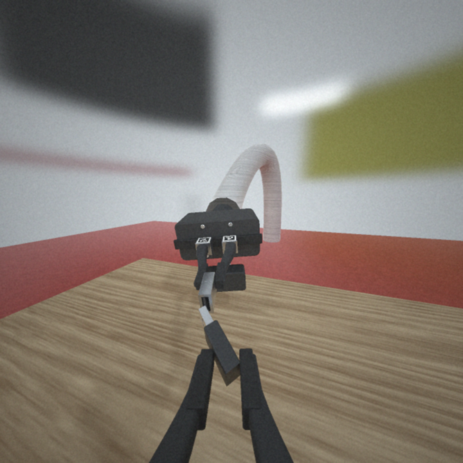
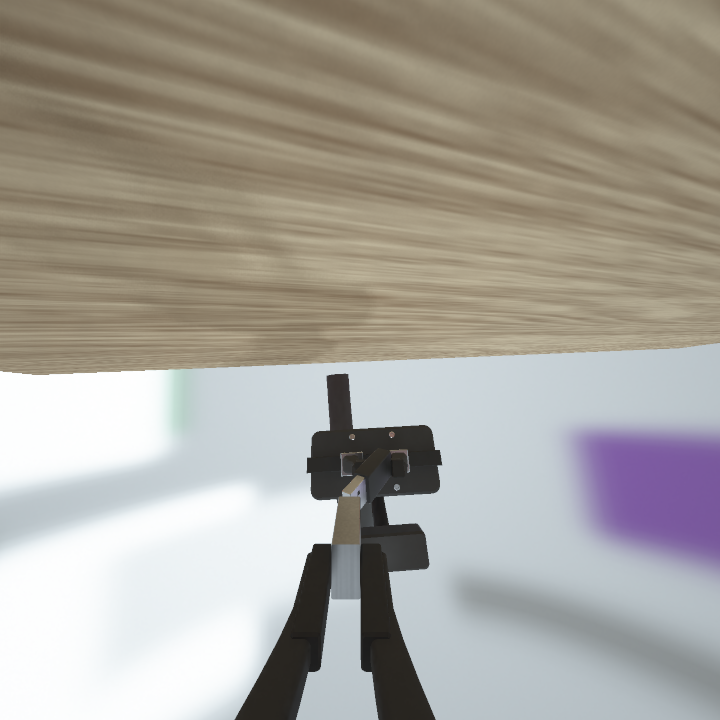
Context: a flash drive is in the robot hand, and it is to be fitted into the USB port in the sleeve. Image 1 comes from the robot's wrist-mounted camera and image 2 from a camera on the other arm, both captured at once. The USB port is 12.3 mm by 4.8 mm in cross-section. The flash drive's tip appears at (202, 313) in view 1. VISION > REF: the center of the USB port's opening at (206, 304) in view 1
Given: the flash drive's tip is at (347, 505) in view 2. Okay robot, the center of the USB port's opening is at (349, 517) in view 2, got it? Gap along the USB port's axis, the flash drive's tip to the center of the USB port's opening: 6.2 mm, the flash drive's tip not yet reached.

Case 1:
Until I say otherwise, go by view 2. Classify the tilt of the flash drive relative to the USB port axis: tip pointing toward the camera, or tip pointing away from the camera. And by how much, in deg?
Away, 14 degrees
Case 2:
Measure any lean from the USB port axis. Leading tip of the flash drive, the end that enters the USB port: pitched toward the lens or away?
Away
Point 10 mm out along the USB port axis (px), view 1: (203, 317)
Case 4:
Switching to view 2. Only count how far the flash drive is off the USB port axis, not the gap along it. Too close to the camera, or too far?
Too close.
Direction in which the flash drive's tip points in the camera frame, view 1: [-0.53, -0.41, 0.74]
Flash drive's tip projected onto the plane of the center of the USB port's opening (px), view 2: (346, 515)
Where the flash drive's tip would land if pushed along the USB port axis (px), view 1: (204, 305)
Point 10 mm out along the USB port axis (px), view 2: (350, 502)
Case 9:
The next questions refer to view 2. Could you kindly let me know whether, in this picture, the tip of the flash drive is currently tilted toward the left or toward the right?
The tip is tilted toward the left.
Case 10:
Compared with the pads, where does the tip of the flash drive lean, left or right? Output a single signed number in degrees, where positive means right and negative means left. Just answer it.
-32
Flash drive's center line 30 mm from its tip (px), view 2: (380, 466)
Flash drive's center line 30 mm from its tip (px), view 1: (227, 362)
